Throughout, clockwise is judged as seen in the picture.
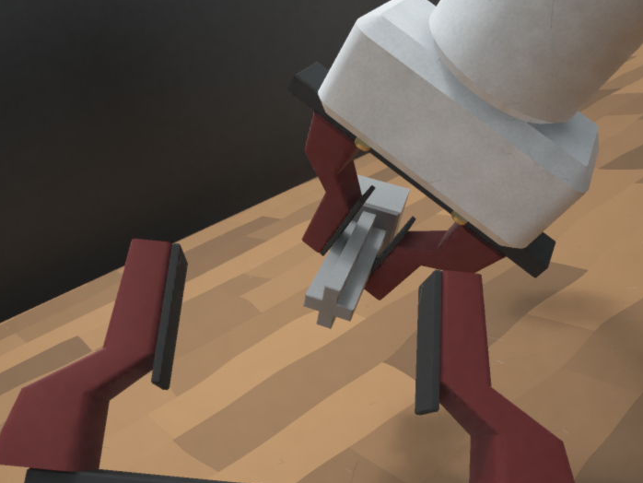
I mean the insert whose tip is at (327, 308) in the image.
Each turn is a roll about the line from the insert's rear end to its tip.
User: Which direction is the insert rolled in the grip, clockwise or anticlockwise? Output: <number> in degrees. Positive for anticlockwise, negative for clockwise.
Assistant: 20.5
